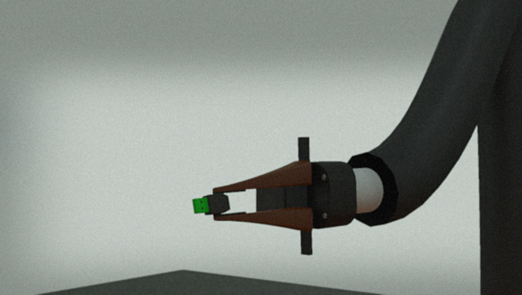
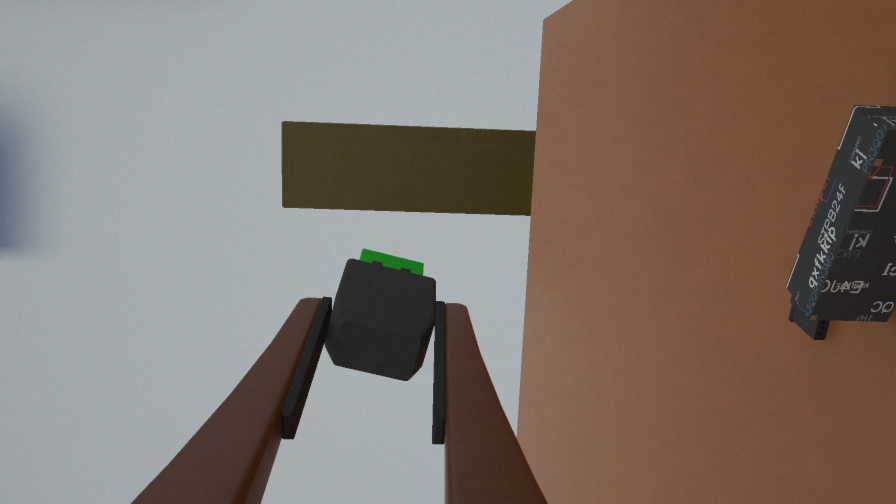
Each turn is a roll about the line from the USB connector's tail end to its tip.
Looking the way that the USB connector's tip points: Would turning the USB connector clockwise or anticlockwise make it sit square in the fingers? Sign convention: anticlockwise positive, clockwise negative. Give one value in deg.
13
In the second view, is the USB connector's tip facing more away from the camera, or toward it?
Away
